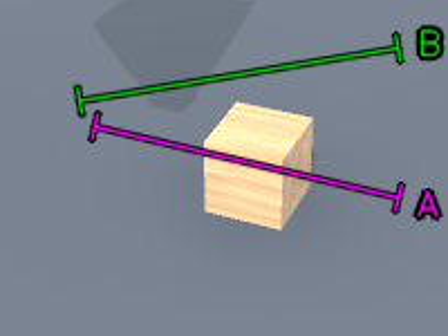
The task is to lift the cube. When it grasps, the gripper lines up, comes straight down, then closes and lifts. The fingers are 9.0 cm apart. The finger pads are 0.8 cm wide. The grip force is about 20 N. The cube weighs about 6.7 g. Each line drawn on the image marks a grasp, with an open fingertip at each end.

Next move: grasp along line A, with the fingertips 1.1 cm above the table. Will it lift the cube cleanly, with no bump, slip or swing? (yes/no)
yes
